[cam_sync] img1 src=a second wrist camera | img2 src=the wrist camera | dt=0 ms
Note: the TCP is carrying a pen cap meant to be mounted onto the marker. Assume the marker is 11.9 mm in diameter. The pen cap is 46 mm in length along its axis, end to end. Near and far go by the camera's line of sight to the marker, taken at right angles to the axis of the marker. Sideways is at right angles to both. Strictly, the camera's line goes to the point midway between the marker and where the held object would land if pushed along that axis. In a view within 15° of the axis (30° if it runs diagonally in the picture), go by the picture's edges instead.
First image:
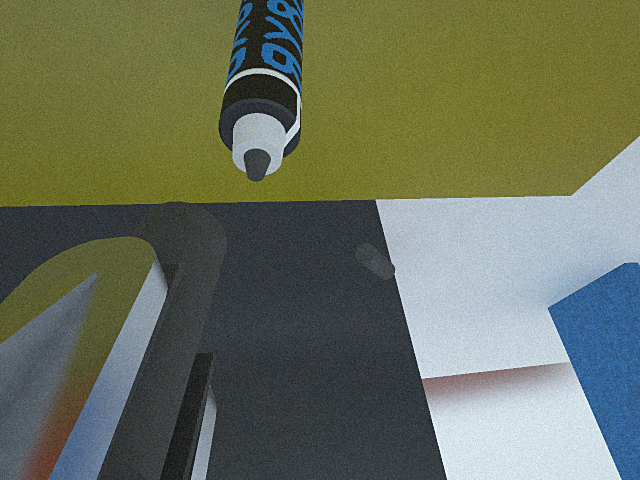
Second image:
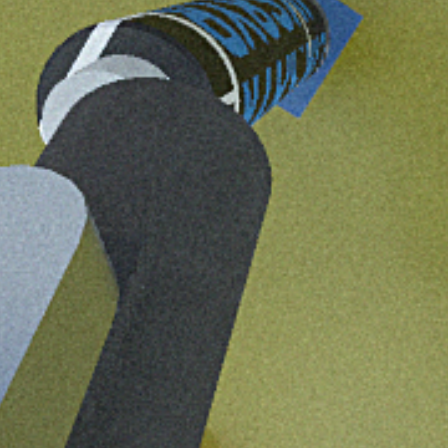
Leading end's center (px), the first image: [184, 238]
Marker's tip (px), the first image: [255, 176]
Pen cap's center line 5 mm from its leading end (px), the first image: [177, 253]
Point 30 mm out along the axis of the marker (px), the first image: [242, 305]
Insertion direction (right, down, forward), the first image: [0.00, -0.82, 0.57]
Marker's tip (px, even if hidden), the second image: [78, 136]
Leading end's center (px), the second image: [165, 168]
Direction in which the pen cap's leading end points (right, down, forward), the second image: [0.00, -0.56, 0.83]
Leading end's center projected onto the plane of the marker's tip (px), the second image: [215, 131]
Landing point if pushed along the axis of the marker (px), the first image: [196, 177]
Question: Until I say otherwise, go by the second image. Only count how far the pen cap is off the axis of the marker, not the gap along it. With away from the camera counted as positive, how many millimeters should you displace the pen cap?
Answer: 11.0 mm
